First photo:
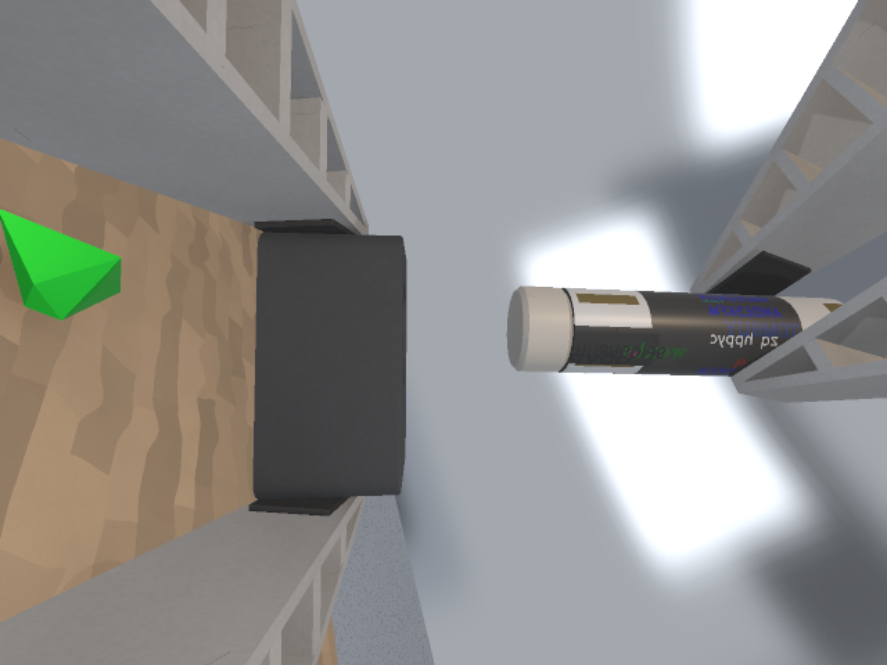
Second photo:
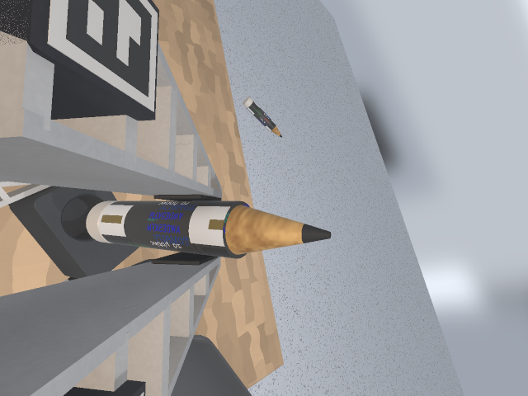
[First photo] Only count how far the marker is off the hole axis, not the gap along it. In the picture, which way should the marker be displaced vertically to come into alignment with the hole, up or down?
Down
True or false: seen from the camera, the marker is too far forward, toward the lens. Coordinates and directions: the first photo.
True
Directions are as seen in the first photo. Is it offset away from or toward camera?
Toward
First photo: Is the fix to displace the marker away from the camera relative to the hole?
Yes
